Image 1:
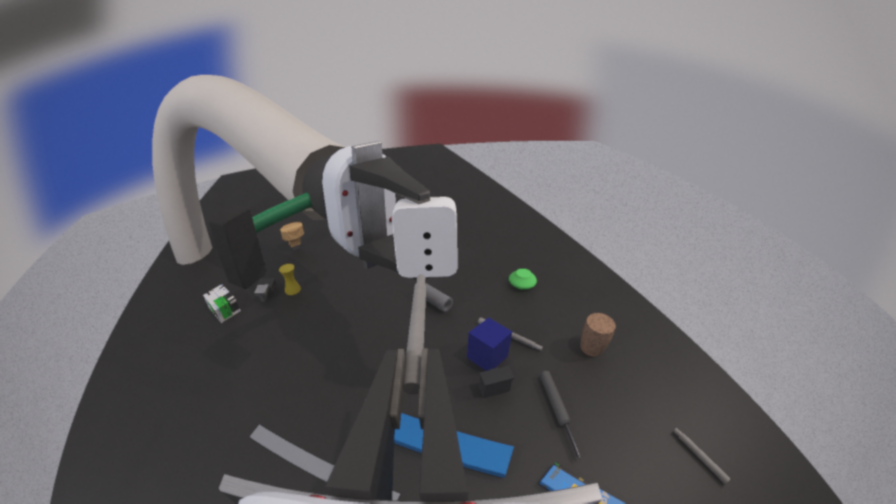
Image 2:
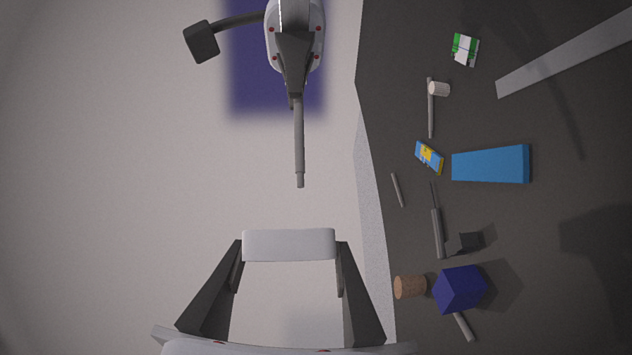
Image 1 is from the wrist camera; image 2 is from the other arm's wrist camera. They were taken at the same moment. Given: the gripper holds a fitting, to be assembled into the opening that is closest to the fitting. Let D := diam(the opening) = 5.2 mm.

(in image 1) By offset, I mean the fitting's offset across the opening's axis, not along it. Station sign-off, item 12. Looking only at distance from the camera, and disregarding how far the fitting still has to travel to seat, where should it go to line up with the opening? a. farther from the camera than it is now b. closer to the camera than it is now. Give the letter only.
b
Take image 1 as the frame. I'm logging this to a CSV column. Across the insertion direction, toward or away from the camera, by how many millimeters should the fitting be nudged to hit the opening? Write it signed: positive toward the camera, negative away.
2
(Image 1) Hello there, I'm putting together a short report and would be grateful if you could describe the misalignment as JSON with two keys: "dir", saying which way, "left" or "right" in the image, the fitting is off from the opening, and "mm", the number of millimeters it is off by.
{"dir": "left", "mm": 3}
